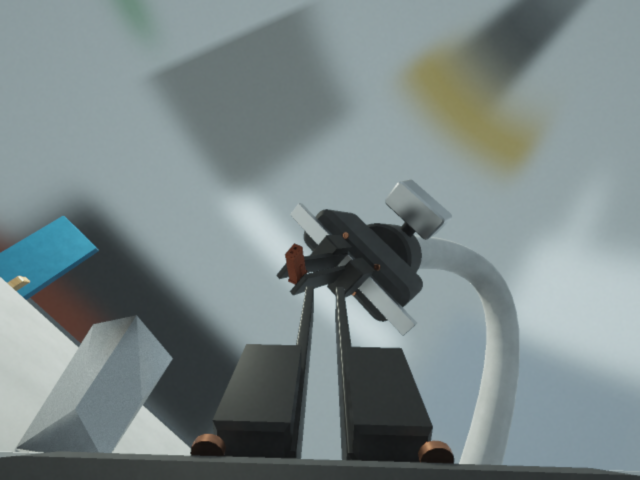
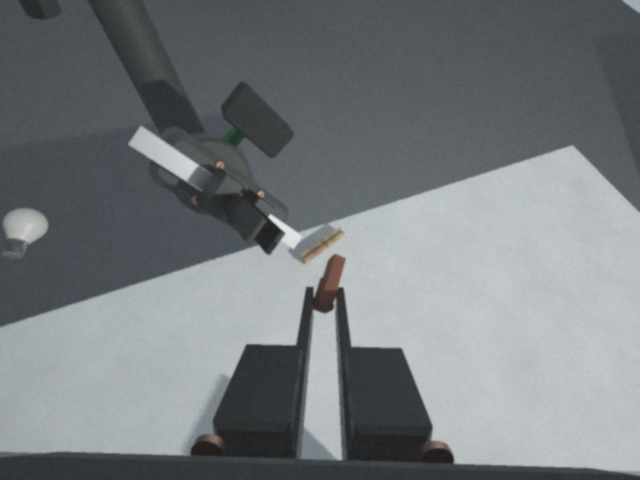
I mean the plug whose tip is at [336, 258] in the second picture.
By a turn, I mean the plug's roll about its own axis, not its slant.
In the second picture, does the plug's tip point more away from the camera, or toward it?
Away

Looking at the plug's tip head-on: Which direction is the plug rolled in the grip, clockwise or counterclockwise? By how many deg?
Counterclockwise, 19 deg

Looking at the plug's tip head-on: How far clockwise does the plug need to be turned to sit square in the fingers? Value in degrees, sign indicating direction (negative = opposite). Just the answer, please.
19

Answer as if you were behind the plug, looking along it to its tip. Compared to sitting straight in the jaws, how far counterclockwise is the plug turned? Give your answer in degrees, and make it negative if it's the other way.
-19
